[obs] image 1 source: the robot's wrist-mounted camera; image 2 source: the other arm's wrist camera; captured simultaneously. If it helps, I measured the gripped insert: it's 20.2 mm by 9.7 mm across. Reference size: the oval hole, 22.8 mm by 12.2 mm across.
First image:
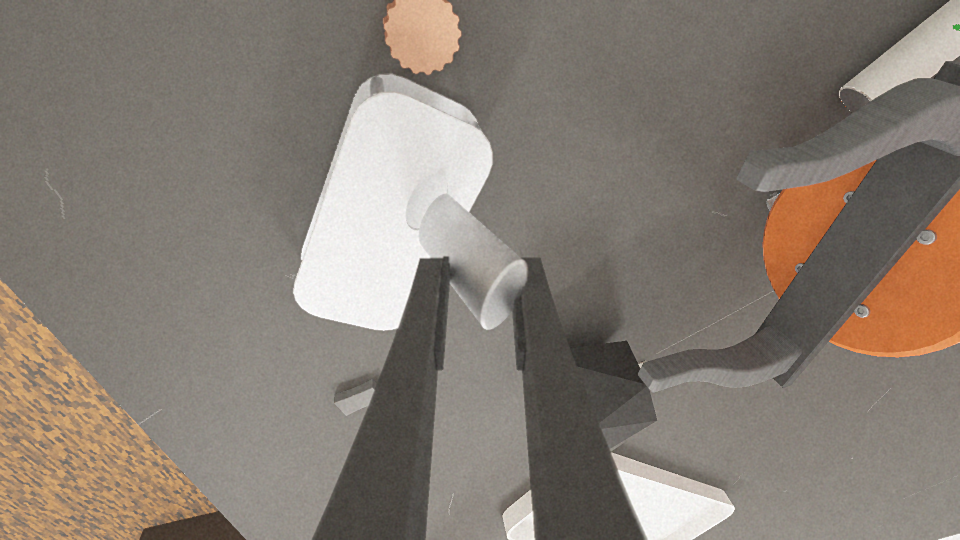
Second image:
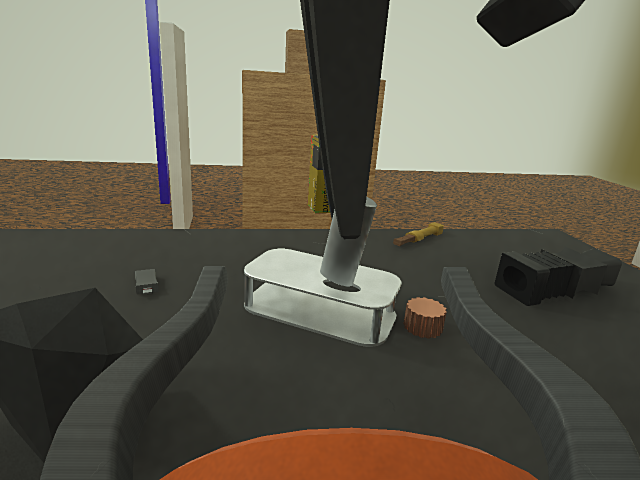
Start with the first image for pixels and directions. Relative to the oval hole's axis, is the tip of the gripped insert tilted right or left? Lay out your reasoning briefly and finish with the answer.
Tip at [435, 220]
50 mm back along its center line: [501, 292]
If it were straight, that would be at [456, 318]
The difference has a component of 48.9 px right
At about 3.99 px/mm, that's 48.9 / 3.99 = 12.3 mm
Its back end leans asin(12.3 / 50) = 14° that way, so its tip points left
Answer: left
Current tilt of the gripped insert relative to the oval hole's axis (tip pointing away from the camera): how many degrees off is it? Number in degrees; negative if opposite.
+4
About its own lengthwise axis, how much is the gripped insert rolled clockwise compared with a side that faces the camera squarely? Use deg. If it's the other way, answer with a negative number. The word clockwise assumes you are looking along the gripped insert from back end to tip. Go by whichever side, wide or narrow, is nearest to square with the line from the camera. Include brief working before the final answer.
Across its tip, its midline runs from [424, 244] to [446, 195]
Square to the camera, that would run from [415, 238] to [455, 202]
So it's rolled about 26° counterclockwise
Answer: -26
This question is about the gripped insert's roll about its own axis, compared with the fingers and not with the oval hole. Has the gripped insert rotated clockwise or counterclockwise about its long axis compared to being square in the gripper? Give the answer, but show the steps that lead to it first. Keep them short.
Across its tip, its midline runs from [424, 244] to [446, 195]
Square in the fingers, that would run from [436, 244] to [433, 194]
So it's rolled about 28° clockwise
Answer: clockwise
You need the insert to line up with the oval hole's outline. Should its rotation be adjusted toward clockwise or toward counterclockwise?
It should be adjusted toward counterclockwise.
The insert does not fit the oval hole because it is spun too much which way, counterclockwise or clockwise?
clockwise
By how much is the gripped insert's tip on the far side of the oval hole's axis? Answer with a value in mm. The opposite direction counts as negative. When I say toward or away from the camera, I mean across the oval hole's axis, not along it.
+4.1
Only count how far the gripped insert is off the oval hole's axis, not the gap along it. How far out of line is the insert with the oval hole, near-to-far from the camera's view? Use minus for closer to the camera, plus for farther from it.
+4.1 mm
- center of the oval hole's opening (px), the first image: [426, 203]
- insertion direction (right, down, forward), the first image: [-0.19, -0.58, 0.79]
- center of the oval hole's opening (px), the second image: [341, 285]
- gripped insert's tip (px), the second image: [336, 278]
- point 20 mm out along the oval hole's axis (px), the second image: [344, 252]
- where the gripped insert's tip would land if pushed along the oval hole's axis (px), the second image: [335, 286]
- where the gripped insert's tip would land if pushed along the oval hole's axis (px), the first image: [433, 212]
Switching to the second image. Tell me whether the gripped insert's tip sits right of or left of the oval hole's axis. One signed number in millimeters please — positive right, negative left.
-3.5
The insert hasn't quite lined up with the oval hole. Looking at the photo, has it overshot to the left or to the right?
It has overshot to the left.
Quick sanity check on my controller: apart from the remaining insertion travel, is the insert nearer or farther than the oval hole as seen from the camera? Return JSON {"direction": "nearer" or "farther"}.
{"direction": "nearer"}
